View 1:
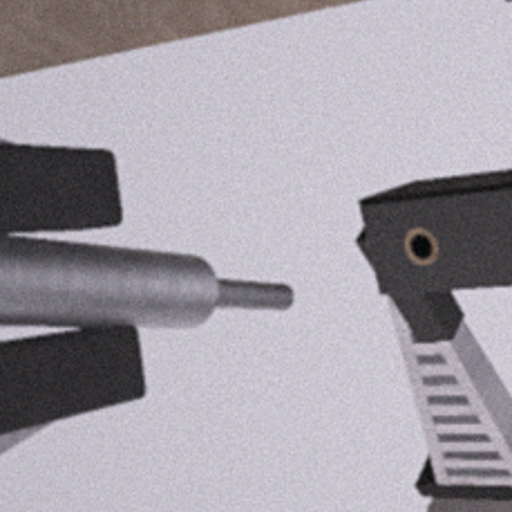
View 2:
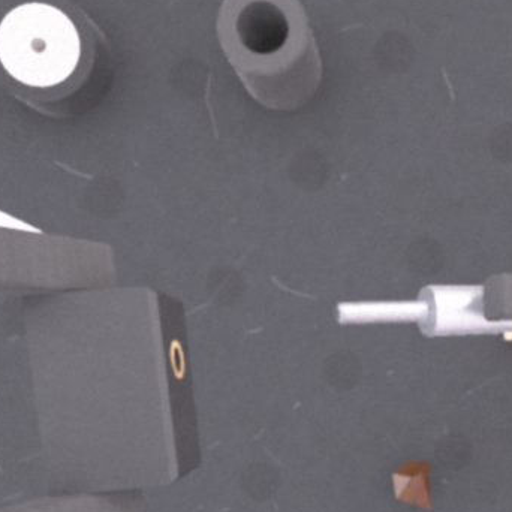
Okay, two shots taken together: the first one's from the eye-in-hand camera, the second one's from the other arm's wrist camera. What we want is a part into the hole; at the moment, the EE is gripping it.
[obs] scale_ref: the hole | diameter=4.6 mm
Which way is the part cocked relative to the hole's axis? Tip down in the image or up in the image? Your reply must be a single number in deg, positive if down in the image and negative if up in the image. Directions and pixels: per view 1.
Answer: 18
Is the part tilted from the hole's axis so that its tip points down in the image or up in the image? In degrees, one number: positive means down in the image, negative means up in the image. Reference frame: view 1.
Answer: 18
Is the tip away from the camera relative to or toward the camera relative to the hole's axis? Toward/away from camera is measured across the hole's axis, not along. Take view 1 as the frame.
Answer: away
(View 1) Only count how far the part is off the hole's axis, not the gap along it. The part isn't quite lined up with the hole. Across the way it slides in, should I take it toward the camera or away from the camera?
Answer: toward
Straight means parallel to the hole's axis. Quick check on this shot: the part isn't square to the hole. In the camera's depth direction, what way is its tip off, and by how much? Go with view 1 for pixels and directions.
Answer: Away from the camera, 7°
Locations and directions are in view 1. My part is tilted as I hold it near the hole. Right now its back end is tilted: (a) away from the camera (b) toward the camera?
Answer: b
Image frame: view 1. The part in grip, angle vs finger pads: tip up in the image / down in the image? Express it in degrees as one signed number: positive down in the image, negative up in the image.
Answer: 8
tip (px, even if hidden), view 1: (286, 297)
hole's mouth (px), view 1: (421, 246)
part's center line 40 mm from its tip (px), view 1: (25, 281)
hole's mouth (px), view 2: (177, 359)
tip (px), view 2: (337, 313)
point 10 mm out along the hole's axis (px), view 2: (236, 354)
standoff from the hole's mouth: 28.2 mm
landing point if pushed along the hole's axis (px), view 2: (173, 326)
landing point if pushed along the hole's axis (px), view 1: (393, 249)
